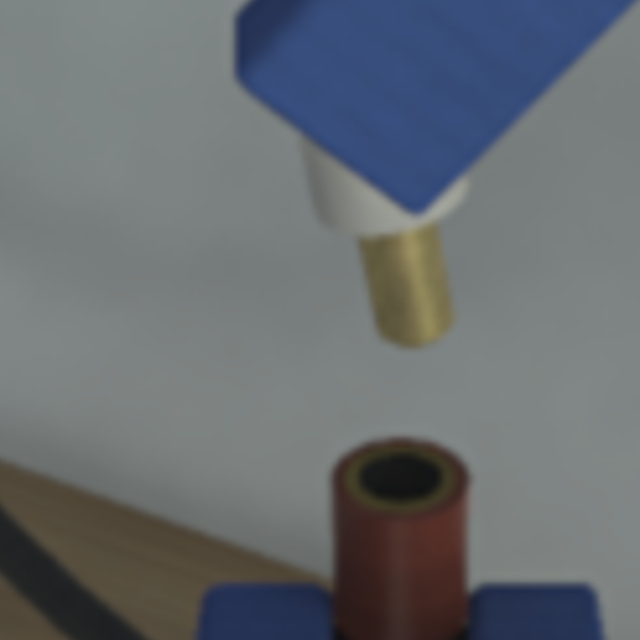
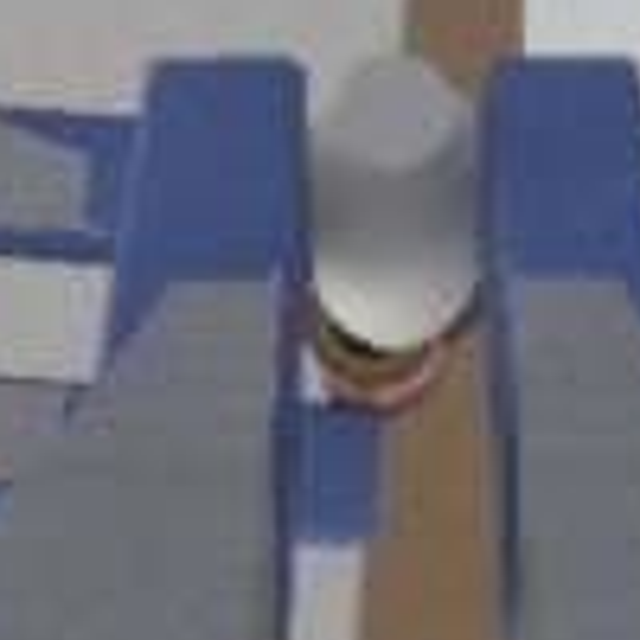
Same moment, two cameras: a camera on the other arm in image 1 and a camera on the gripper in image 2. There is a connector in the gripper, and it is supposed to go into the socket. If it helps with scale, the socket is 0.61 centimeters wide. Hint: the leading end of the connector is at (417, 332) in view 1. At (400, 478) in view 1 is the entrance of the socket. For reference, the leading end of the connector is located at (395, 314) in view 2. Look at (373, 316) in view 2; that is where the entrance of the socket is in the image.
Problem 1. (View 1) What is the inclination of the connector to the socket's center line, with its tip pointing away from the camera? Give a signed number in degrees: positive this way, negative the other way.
0
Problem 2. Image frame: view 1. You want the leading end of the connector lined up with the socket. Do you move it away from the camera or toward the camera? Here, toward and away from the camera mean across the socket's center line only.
Toward
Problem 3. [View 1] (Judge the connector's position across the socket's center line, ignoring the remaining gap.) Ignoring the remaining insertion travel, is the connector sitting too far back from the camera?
Yes.
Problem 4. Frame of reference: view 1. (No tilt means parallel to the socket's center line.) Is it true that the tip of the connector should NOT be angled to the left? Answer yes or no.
no
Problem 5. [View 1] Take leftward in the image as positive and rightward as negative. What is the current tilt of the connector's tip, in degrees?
-10°
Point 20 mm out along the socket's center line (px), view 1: (400, 232)
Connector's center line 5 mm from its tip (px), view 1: (405, 271)
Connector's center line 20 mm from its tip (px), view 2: (394, 215)
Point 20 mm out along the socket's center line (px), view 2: (367, 275)
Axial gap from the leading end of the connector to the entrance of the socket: 11.0 mm
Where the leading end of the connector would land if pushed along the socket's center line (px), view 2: (397, 335)
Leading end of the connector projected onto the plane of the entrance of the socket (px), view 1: (417, 463)
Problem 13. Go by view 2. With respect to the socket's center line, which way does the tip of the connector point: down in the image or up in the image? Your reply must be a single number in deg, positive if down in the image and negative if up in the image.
10
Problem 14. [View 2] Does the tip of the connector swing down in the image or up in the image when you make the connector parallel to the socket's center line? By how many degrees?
Up, 10°
